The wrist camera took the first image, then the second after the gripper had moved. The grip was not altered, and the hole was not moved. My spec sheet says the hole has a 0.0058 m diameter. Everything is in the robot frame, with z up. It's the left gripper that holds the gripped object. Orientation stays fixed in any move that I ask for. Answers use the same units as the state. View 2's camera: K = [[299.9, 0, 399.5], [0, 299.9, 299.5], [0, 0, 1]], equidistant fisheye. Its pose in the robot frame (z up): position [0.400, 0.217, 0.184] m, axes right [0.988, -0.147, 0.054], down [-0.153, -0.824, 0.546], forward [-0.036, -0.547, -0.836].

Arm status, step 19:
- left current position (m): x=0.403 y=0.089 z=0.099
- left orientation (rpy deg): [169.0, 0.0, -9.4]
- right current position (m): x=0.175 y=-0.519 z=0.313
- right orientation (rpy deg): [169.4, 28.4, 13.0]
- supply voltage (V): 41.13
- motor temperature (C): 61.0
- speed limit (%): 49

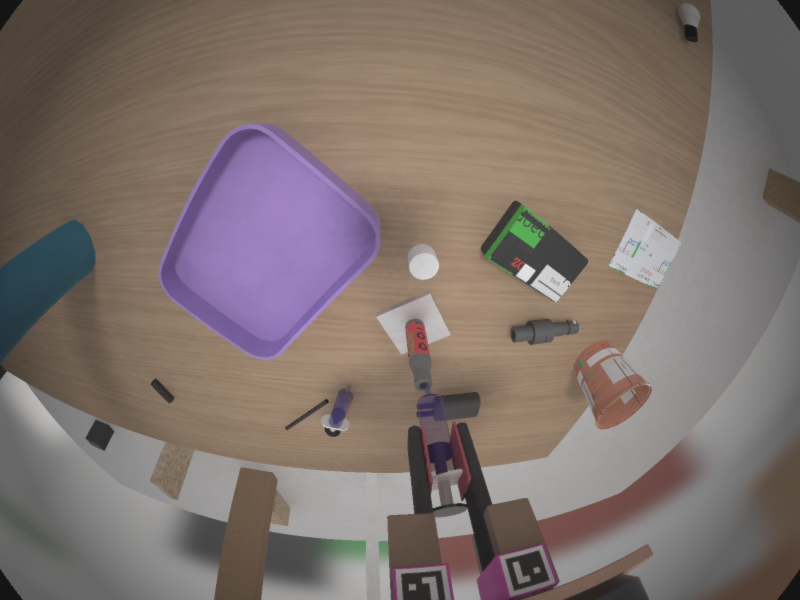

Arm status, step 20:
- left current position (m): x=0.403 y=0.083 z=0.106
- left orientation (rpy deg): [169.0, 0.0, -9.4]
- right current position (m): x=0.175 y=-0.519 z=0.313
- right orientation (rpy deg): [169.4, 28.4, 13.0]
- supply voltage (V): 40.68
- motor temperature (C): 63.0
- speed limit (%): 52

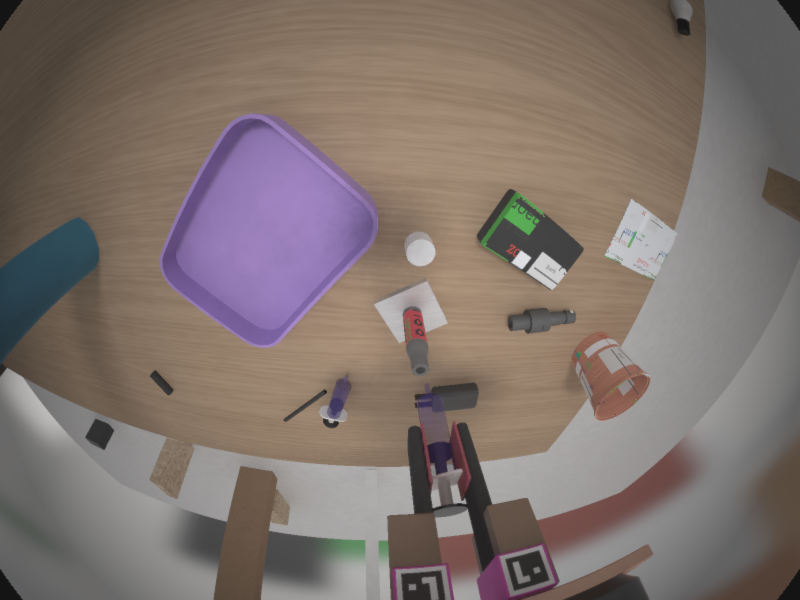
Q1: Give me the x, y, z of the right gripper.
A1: x=0.175 y=-0.519 z=0.313
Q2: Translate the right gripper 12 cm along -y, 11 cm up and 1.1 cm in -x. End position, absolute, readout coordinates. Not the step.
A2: x=0.164 y=-0.639 z=0.423
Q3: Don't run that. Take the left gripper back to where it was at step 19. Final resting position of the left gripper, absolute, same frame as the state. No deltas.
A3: x=0.403 y=0.089 z=0.099
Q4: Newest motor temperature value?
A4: 63.0 C
